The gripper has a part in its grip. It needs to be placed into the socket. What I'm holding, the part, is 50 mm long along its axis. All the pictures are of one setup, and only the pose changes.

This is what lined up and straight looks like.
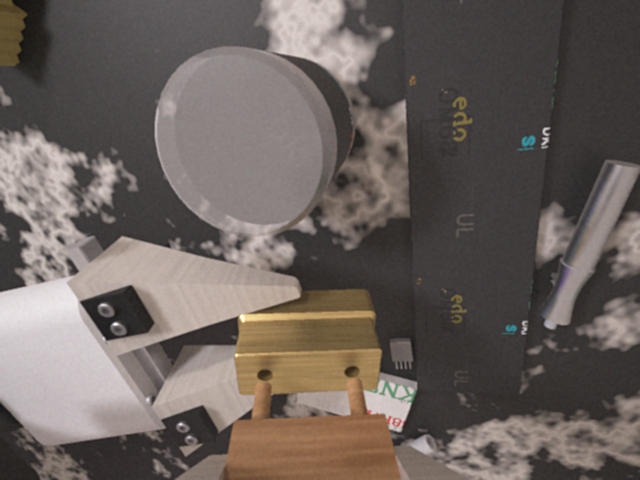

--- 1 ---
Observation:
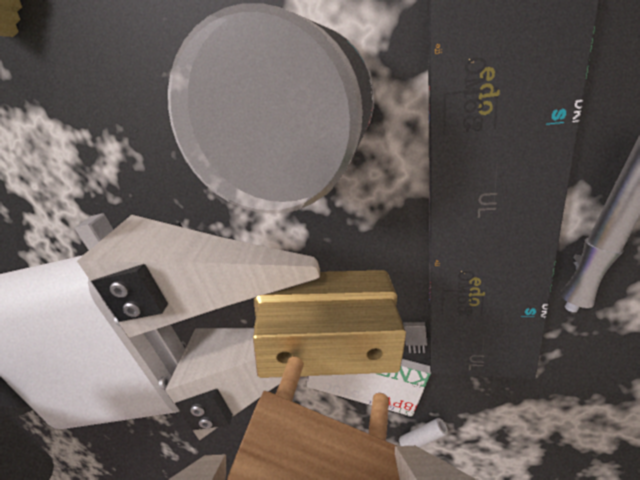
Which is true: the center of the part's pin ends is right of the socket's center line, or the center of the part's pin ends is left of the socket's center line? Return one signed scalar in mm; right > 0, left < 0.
2.1
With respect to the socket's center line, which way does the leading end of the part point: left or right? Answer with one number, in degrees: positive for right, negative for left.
17.0
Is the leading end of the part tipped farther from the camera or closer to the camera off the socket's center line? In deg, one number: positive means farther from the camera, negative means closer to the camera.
-4.9
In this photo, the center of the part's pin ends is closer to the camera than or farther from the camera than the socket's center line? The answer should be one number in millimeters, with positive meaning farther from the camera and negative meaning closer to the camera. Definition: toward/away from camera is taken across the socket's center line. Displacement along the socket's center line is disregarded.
5.0
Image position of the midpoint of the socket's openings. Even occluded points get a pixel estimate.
x=329, y=355

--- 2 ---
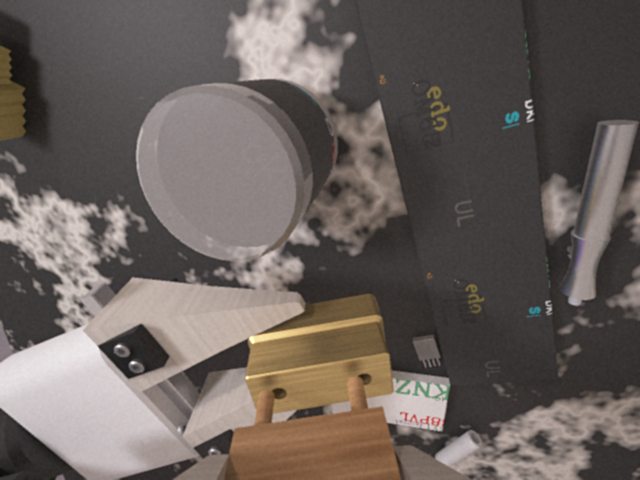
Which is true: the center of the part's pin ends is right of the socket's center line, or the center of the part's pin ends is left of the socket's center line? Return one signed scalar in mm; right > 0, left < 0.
-3.4
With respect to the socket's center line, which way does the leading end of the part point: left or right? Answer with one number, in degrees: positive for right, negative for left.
0.5
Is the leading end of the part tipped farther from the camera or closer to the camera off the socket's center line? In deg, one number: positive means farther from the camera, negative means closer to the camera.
3.1
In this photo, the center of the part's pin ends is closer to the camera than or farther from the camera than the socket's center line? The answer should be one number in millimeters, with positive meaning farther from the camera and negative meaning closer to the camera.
-2.4
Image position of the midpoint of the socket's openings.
x=321, y=386

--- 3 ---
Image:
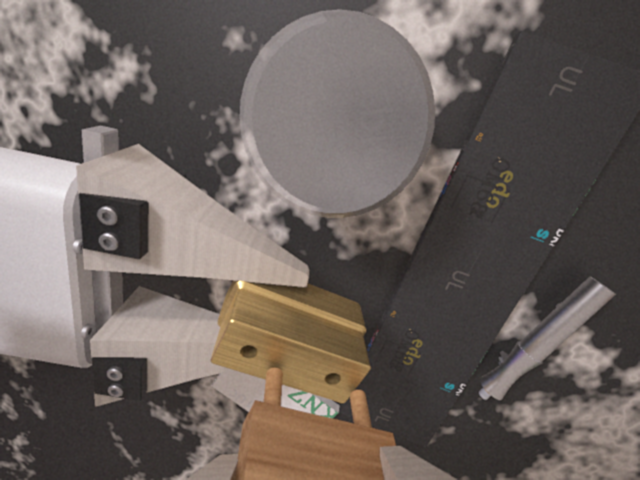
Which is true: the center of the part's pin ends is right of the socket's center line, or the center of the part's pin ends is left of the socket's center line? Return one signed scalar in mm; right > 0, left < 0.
7.8
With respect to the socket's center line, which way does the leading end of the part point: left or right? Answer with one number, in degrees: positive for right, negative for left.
-0.1
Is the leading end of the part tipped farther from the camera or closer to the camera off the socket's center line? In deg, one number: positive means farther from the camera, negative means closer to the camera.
-0.1
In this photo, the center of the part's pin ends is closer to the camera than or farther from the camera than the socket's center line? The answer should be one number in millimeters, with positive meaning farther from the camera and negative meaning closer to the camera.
7.0
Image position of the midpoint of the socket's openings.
x=292, y=365

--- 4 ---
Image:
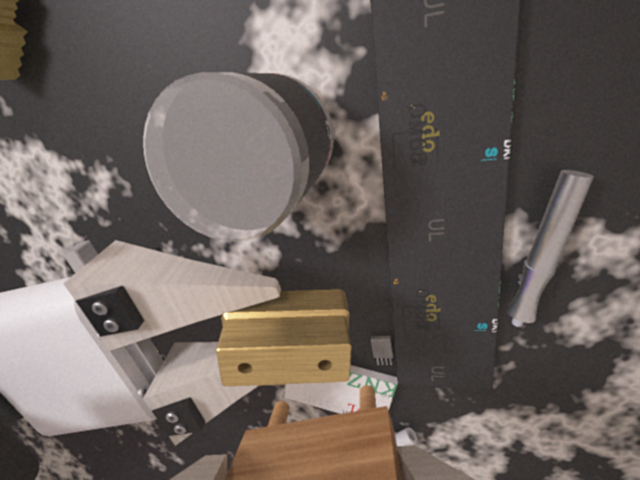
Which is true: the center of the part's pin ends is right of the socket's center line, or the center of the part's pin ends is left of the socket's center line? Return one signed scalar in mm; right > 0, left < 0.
13.2
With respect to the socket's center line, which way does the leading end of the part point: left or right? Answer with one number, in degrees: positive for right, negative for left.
9.0
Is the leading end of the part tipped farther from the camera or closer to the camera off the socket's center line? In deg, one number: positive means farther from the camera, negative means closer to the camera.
15.6
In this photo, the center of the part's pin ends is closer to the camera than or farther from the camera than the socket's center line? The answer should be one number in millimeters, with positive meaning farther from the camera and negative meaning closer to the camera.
-0.2
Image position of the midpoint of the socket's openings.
x=285, y=366

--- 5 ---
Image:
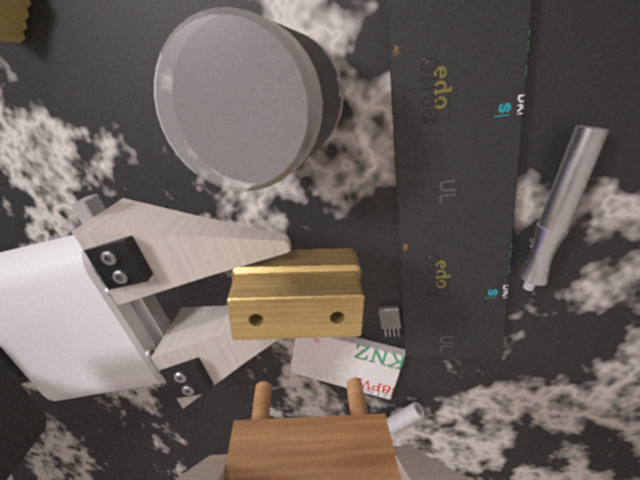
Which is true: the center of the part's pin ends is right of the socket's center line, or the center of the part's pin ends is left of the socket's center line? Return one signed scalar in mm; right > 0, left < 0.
3.9
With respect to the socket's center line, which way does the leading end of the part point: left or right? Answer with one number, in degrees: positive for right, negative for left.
0.0
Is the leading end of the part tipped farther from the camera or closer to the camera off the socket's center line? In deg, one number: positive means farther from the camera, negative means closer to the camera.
0.0
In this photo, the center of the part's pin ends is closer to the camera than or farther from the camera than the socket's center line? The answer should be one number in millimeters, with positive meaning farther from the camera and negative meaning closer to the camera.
10.4
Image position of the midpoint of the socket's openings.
x=296, y=318
